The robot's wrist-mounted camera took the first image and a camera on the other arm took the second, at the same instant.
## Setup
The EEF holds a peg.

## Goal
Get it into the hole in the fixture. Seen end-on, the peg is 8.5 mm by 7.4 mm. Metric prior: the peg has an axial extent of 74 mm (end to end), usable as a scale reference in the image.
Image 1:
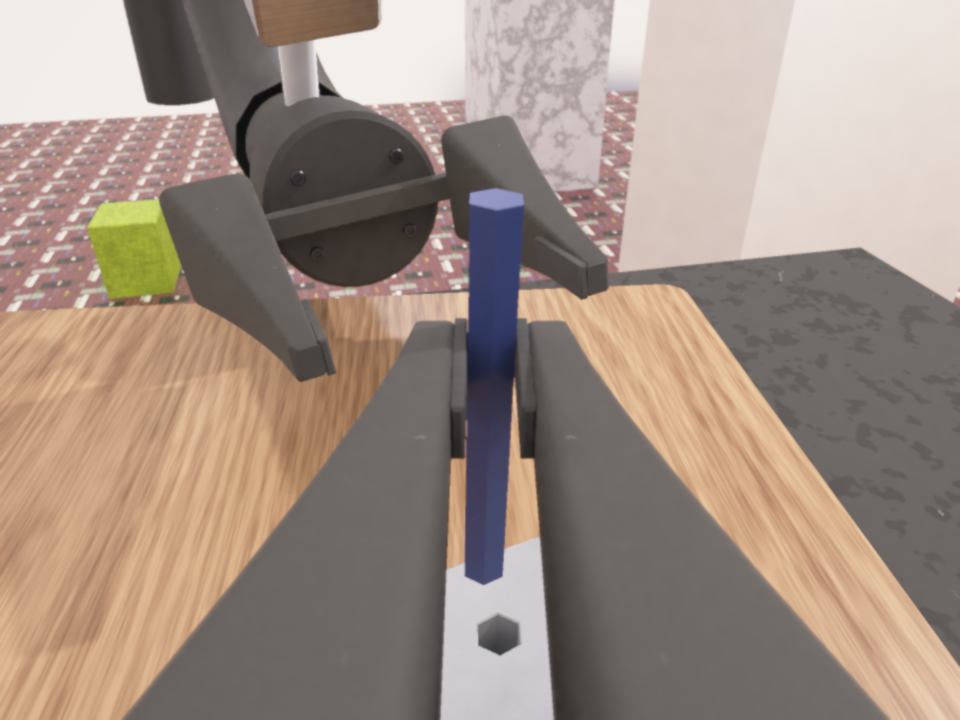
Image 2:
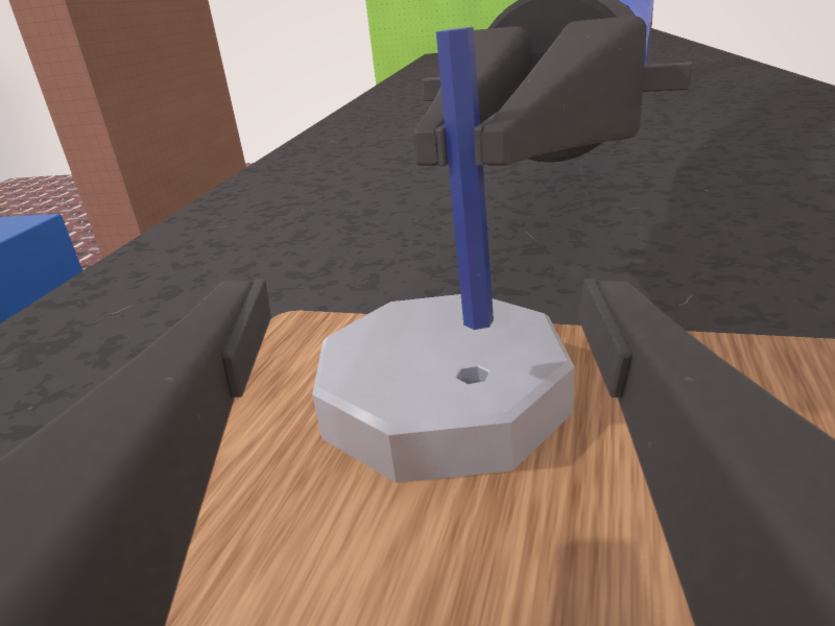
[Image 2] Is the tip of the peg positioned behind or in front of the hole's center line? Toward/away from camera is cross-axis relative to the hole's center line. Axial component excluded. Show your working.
Image 2: leading end at (478, 322), hole at (472, 374)
Image 1: leading end at (483, 567), hole at (498, 633)
Let g be the gap along the axis, d the offset away from image 2's camera, and s the offset to the right in image 2
s ≈ 2.6 mm
In image 2 it looks 14.1 mm out along the axis: 0.84 g + 0.55 d = 14.1
In image 1 it looks 11.8 mm out along the axis: 0.6 g - 0.75 d - 0.29 s = 11.8
Solving: g = 18.2 mm, d = -2.2 mm
Answer: In front
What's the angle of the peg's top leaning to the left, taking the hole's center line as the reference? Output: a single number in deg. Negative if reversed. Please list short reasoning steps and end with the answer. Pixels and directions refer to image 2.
Leading end at (478, 322)
50 mm back along its center line: (463, 139)
If it were straight, that would be at (467, 139)
The difference has a component of 4.0 px to the left
At about 4.19 px/mm, that's 4.0 / 4.19 = 1.0 mm
Its top leans asin(1.0 / 50) = 1° that way, so its leading end points to the right
Answer: 1
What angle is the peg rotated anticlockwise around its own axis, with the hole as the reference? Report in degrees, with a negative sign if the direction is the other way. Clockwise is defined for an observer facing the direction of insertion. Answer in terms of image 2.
-2
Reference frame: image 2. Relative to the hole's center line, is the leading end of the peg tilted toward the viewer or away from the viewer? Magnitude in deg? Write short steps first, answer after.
Leading end at (478, 322)
50 mm back along its center line: (463, 139)
If it were straight, that would be at (467, 139)
The difference has a component of 0.3 px away from the viewer
At about 0.87 px/mm, that's 0.3 / 0.87 = 0.3 mm
Its top leans asin(0.3 / 50) = 0° that way
Answer: 0°
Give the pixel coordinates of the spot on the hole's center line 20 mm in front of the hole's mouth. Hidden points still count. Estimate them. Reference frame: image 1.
(500, 566)
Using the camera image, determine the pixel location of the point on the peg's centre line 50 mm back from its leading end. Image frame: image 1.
(491, 348)
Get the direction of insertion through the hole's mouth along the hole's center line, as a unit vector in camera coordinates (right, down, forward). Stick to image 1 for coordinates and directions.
[0.00, 0.84, 0.54]
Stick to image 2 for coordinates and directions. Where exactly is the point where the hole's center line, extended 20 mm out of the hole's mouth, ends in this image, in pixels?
(468, 314)
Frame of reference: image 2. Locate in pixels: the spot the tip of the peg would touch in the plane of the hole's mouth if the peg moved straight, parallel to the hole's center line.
(482, 377)
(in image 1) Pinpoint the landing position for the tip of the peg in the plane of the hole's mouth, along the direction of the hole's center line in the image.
(483, 628)
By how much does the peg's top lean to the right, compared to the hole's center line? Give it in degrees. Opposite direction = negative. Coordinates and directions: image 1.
1
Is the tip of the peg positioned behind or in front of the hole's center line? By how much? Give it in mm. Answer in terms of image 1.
Behind, 1.1 mm
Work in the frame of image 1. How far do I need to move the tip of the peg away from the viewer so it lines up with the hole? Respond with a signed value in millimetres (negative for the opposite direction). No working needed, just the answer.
-1.1
